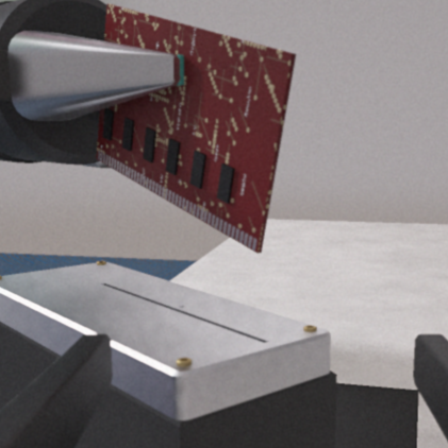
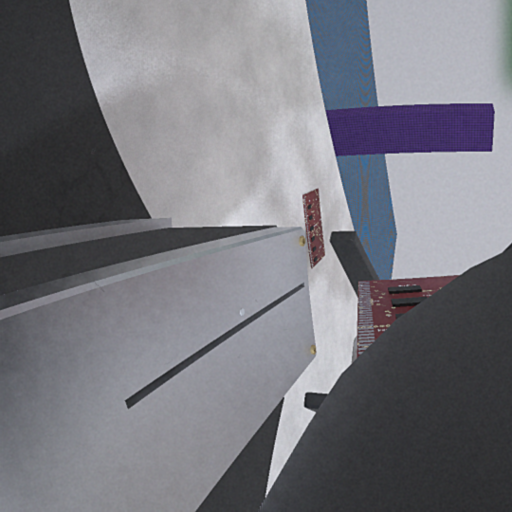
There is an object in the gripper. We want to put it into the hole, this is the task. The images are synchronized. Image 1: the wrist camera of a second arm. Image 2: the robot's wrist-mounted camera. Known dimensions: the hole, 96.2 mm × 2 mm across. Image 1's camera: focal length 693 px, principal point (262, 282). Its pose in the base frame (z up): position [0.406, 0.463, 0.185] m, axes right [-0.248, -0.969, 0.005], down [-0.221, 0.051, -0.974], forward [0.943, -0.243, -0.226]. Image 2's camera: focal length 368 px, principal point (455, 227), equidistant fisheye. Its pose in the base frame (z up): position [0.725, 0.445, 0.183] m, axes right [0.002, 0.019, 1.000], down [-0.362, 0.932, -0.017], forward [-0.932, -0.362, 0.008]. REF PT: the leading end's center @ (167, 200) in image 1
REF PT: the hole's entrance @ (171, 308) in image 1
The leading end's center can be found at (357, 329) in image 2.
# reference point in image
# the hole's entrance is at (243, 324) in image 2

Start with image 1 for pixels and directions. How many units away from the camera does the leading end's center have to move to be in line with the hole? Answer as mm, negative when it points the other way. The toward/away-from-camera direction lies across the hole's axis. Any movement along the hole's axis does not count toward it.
-5

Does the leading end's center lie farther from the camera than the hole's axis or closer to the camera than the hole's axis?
Farther
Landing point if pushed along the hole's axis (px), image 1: (170, 304)
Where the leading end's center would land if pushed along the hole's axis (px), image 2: (234, 321)

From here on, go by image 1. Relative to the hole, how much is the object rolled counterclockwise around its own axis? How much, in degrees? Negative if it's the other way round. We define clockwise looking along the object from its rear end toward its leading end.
0
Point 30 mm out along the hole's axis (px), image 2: (340, 330)
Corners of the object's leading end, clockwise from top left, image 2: (358, 282), (358, 286), (359, 451), (357, 442)
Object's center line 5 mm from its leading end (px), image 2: (377, 328)

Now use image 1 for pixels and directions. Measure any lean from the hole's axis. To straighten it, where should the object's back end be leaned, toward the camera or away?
It should be leaned away from the camera.

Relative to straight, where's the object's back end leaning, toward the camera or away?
It's leaning toward the camera.
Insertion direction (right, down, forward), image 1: [-0.01, 0.97, 0.23]

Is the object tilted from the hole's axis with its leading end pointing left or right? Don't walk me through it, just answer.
Left

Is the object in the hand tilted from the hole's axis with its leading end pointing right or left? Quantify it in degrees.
8° left
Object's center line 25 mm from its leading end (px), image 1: (176, 125)
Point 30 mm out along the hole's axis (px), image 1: (169, 219)

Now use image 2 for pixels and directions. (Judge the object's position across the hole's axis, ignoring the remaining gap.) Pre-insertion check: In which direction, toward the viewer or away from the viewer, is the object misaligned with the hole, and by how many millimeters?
Toward the viewer, 5 mm

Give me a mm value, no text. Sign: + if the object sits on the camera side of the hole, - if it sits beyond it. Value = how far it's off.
5

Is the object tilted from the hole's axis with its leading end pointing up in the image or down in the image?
Down

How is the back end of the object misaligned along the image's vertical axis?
Tilted up
